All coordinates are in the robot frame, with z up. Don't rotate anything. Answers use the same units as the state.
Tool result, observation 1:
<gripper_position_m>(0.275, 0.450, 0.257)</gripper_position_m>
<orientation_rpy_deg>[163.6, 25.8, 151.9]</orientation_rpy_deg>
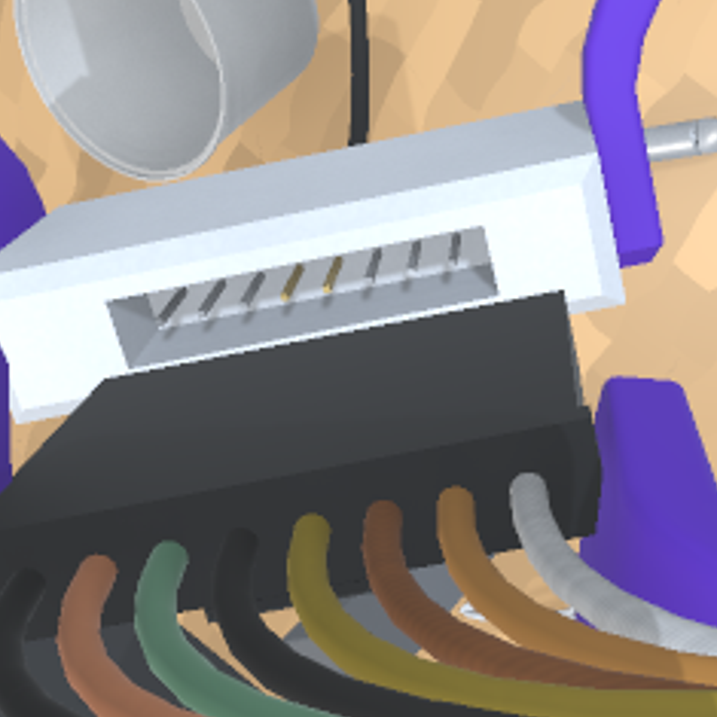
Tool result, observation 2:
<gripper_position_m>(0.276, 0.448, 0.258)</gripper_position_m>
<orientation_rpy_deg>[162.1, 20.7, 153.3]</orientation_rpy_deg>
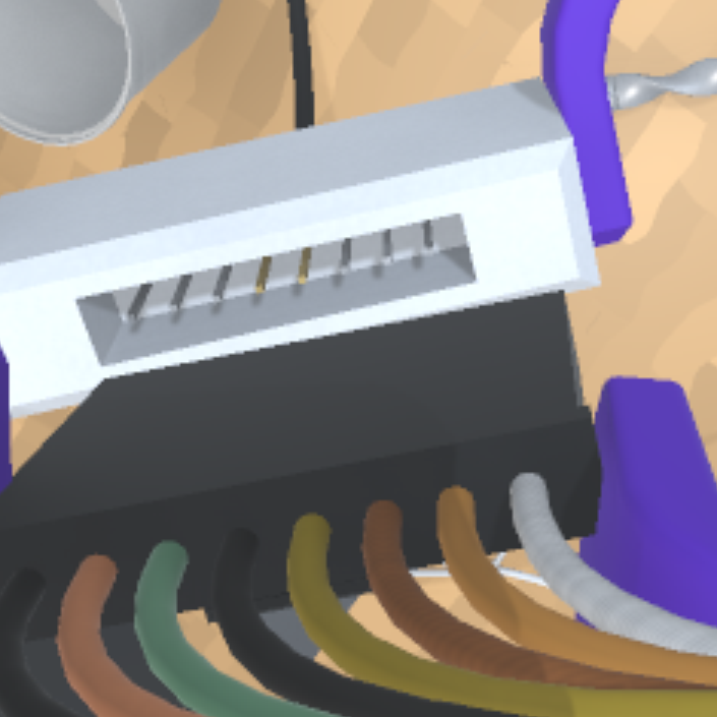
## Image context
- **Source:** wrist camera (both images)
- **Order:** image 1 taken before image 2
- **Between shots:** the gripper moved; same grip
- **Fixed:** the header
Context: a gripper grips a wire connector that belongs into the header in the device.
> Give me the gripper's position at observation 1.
(0.275, 0.450, 0.257)
